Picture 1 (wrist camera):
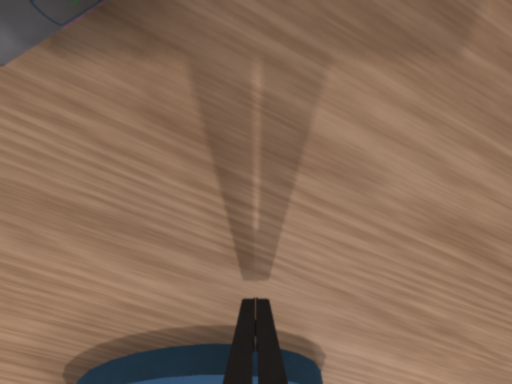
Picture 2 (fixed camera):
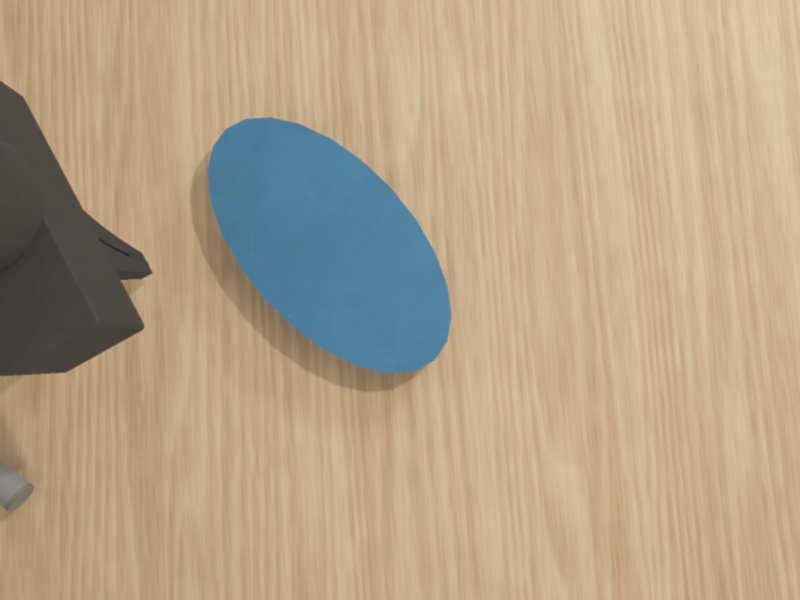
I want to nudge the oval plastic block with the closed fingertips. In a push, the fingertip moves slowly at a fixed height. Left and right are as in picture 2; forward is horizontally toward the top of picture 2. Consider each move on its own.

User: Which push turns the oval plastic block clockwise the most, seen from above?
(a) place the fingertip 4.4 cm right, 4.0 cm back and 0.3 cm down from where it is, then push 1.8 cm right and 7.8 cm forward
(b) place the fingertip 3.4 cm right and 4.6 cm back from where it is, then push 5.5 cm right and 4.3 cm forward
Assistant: (a)
